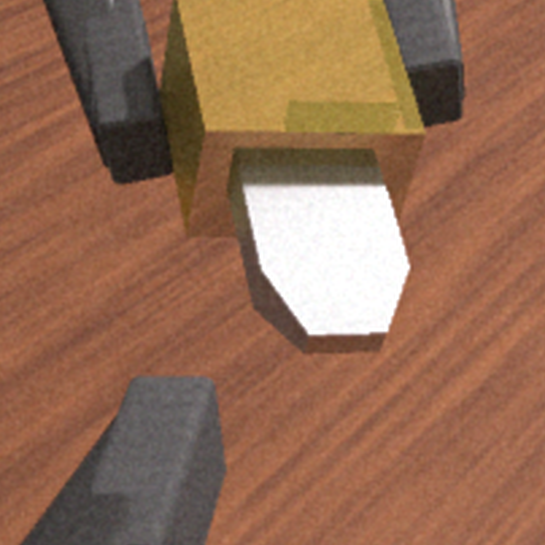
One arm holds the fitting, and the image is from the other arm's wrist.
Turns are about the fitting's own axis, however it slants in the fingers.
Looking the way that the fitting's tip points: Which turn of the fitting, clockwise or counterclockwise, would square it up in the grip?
clockwise
